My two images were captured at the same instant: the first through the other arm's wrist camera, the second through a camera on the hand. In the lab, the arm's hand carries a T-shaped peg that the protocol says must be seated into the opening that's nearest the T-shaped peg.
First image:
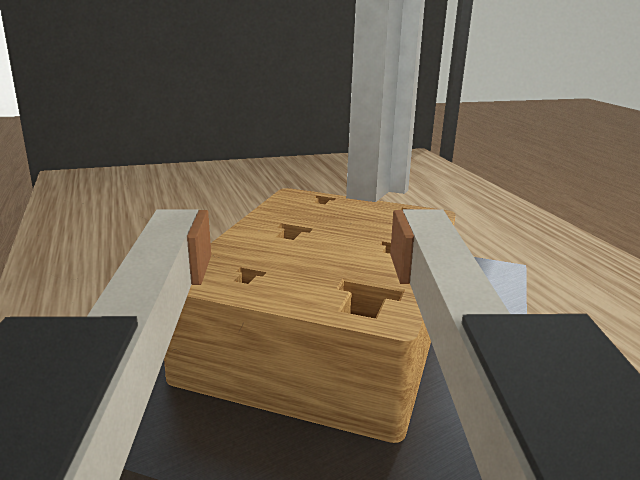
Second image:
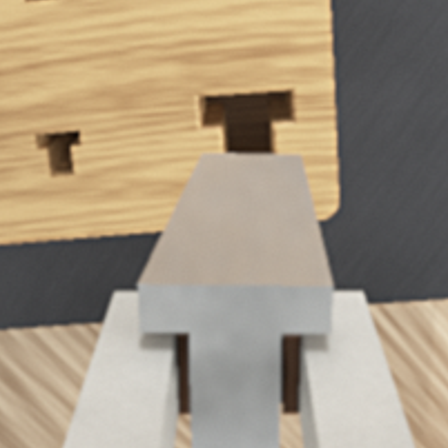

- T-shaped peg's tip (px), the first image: (370, 193)
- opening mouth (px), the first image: (365, 298)
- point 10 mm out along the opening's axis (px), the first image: (367, 277)
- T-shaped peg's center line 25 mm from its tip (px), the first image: (374, 126)
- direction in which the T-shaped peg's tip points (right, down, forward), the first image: [-0.03, 0.95, 0.32]
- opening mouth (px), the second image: (247, 138)
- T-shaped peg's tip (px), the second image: (251, 201)
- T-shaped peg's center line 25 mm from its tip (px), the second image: (249, 224)
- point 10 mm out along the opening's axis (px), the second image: (248, 146)
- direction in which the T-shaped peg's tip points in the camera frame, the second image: [0.00, -0.34, 0.94]
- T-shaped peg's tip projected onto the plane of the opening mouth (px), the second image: (249, 157)
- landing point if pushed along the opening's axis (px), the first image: (362, 304)
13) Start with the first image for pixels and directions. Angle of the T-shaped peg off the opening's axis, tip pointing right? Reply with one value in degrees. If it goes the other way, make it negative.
0.4
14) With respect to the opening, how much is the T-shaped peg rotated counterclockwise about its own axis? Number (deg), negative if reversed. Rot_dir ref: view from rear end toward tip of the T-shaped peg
-4.2
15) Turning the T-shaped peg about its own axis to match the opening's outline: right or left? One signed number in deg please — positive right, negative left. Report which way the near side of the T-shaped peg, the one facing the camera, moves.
4.2
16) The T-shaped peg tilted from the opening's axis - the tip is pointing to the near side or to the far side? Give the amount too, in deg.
4.8 deg to the near side
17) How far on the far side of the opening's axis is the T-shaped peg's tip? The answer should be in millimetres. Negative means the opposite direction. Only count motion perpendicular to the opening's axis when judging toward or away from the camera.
-5.4
